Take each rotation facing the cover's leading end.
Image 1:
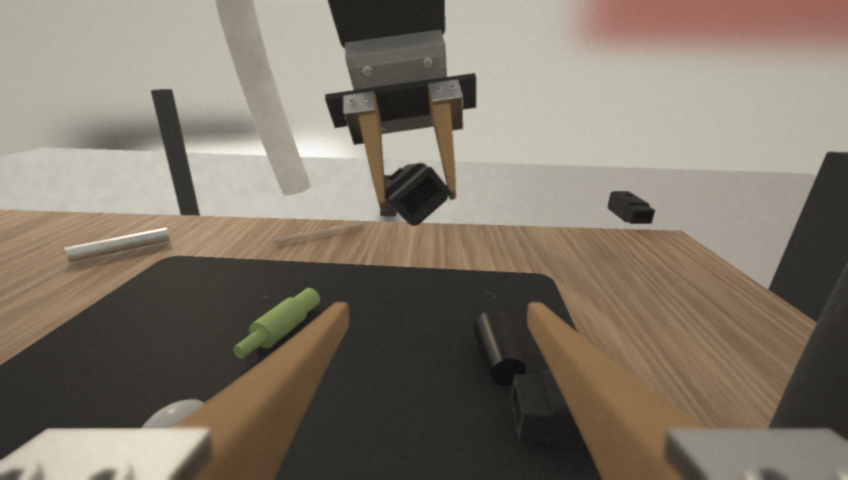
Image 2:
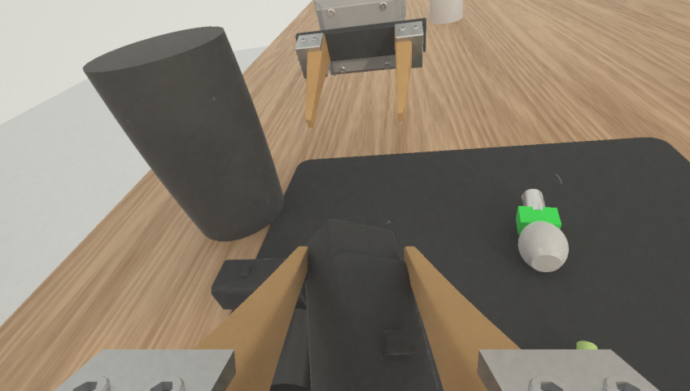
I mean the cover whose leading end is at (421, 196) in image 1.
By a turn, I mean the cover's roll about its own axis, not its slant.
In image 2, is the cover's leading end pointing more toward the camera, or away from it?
Away

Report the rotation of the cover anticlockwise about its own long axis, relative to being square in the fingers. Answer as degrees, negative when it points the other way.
31

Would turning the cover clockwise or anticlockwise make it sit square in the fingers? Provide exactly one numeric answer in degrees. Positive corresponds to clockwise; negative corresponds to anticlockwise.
31
